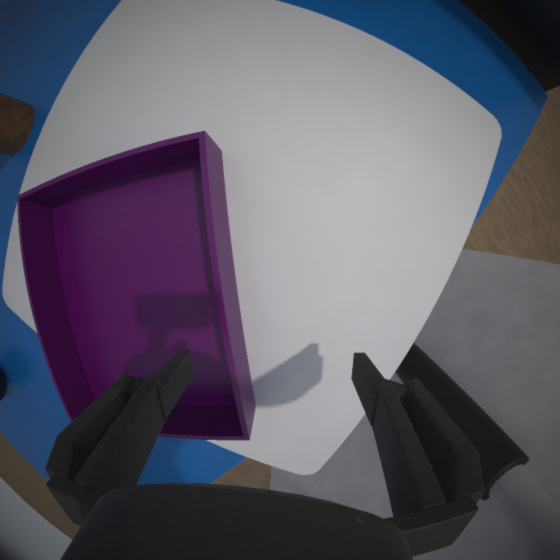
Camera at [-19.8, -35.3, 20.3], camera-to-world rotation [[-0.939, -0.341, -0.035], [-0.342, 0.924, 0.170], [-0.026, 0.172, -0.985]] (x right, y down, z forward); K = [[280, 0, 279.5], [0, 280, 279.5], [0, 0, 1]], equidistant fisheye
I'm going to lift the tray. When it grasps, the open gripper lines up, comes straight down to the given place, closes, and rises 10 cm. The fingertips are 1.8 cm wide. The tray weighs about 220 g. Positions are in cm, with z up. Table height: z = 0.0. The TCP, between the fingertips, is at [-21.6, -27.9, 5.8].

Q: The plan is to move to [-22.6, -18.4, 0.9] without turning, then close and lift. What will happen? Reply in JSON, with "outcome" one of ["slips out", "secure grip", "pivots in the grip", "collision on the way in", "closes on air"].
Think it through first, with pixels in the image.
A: Open fingertips: [197, 426] and [303, 432]
Their height above the table: 0.9 cm
Way in: clear.
Between the pads: nothing. They close 0.8 cm to the side of it.
Answer: {"outcome": "closes on air"}

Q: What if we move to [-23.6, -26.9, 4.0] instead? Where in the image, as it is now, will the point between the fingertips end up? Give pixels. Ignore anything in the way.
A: [296, 376]

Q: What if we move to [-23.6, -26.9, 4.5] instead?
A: [296, 379]

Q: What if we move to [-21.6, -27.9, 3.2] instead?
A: [272, 349]

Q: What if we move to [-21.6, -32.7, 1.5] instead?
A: [298, 277]
